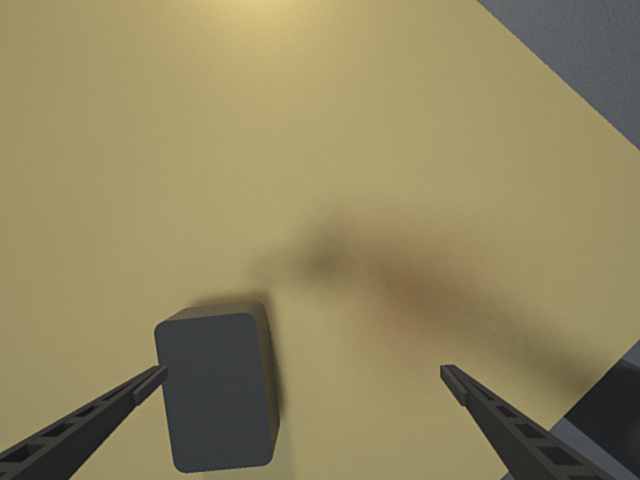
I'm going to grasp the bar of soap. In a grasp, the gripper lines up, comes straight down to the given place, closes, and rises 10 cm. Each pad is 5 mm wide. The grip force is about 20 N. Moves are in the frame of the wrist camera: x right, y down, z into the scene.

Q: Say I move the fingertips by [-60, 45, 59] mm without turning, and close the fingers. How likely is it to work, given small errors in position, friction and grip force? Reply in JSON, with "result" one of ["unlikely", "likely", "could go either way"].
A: {"result": "likely"}

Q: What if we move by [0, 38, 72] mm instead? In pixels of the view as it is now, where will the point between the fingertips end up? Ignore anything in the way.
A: [309, 381]

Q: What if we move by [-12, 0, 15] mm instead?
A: [278, 356]

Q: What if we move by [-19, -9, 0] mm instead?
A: [255, 349]

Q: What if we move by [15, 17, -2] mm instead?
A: [339, 417]
